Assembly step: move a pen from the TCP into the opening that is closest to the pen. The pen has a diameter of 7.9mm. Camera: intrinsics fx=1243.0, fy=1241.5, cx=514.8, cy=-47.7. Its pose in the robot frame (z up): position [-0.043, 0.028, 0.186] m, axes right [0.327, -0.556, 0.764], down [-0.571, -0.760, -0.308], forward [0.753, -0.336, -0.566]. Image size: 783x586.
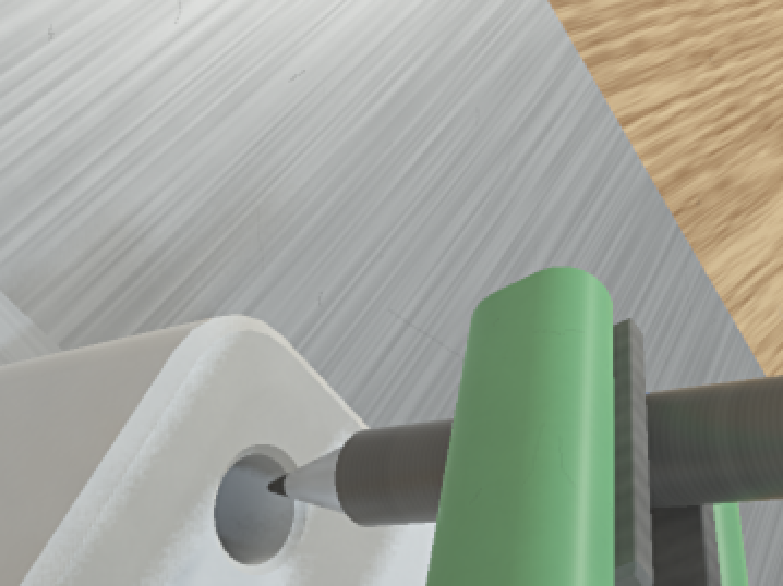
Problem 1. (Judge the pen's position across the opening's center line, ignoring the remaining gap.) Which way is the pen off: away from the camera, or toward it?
toward

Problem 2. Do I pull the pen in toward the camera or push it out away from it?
Push it out away from the camera, 2.1 mm.

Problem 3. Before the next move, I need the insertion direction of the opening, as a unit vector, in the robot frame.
[0.00, 0.00, -1.00]

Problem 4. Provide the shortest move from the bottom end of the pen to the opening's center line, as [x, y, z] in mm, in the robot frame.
[-0.1, -2.8, 0.0]

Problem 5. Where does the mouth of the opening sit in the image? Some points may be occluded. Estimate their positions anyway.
(261, 508)

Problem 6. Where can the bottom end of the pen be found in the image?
(270, 487)

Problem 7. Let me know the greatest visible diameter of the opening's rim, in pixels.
112 px

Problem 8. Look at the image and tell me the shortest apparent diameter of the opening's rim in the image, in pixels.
80 px

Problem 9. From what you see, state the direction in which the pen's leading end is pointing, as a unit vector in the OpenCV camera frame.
[-0.76, 0.31, 0.57]

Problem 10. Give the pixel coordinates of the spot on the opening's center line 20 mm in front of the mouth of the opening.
(411, 495)

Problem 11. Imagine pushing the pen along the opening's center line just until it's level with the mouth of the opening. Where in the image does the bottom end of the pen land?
(243, 489)

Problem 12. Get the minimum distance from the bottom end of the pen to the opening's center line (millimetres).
2.8 mm
